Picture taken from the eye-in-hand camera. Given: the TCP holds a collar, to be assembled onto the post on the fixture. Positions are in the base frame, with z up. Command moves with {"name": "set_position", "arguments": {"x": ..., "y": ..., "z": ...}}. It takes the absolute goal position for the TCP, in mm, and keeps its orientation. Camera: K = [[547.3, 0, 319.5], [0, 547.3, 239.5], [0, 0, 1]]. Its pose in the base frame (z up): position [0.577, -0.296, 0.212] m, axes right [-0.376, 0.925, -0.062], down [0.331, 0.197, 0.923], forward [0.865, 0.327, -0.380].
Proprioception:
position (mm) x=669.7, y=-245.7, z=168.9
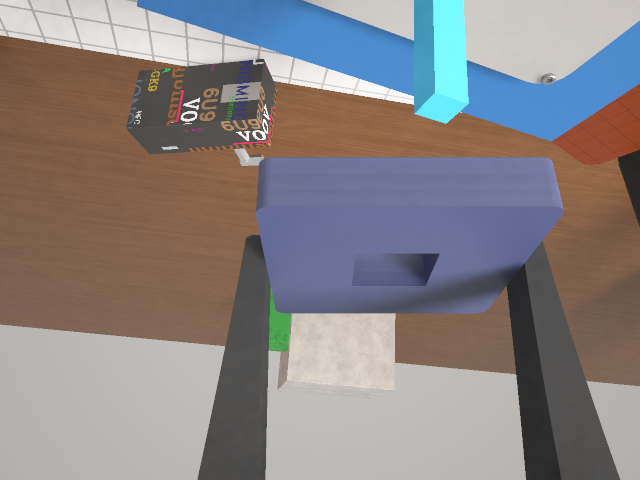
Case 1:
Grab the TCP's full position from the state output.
x=669.7, y=-245.7, z=168.9

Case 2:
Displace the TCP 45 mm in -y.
{"name": "set_position", "arguments": {"x": 669.7, "y": -290.7, "z": 168.9}}
